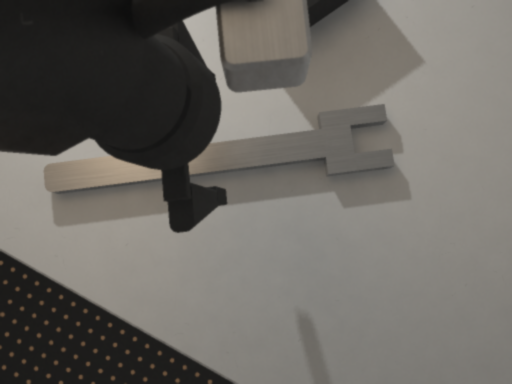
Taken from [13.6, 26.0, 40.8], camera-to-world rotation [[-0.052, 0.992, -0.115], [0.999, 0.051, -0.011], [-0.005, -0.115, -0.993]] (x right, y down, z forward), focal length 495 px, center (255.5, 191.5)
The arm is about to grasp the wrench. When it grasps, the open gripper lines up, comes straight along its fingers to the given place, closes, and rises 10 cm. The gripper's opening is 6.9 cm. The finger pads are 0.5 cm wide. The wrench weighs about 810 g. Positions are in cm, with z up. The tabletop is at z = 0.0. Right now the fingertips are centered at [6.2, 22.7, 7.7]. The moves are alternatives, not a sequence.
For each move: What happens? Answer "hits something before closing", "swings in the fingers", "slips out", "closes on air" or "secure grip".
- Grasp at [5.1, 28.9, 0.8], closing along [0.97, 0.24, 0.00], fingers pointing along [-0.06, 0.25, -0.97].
swings in the fingers
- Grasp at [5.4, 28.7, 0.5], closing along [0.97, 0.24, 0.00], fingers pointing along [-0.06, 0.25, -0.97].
swings in the fingers
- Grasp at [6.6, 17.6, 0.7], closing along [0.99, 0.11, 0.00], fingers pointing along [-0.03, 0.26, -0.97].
swings in the fingers
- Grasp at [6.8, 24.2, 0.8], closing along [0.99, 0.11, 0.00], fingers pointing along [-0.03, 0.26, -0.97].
secure grip
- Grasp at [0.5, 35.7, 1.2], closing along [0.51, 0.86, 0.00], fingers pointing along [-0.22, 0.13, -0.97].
closes on air
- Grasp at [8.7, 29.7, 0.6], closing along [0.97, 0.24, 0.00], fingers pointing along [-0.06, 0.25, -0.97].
hits something before closing
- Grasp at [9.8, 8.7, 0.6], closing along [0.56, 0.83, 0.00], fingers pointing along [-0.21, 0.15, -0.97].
slips out
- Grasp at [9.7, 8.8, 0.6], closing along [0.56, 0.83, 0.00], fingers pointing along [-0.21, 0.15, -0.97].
slips out
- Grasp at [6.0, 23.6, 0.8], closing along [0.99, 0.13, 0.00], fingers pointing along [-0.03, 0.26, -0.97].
secure grip
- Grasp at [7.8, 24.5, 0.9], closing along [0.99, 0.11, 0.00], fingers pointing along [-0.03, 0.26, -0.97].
secure grip
